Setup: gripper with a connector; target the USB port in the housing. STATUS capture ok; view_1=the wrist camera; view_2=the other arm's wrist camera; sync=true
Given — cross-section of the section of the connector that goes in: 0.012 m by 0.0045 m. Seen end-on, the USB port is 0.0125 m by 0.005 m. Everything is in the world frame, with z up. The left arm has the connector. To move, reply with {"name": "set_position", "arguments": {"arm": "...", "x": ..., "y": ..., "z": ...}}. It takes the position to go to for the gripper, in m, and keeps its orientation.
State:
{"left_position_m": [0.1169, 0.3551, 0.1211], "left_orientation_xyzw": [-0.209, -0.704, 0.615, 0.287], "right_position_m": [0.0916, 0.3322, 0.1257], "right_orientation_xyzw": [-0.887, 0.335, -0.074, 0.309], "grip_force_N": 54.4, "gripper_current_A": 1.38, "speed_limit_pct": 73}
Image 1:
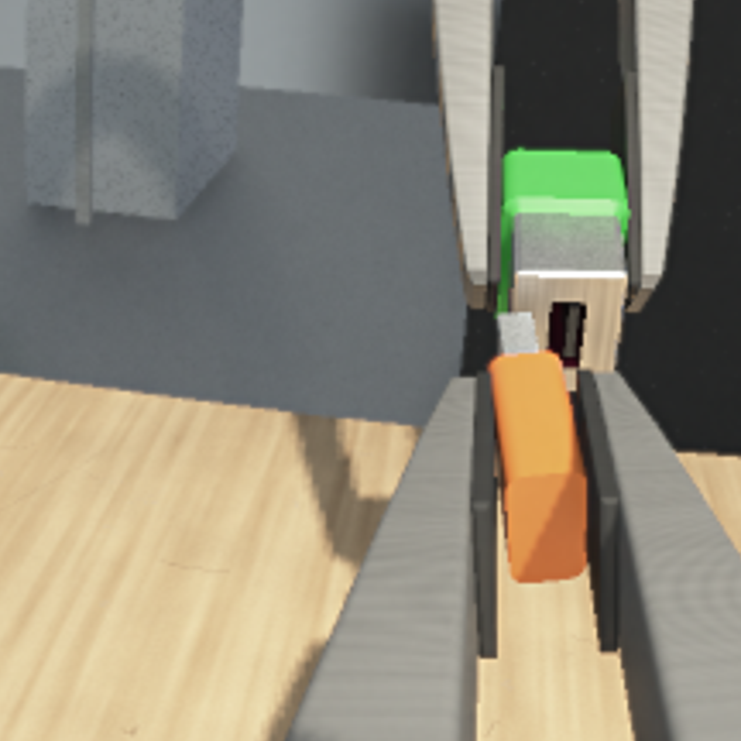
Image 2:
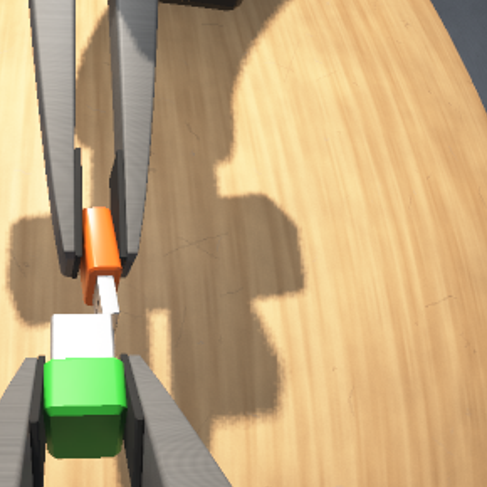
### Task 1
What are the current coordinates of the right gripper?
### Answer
[0.0916, 0.3322, 0.1257]
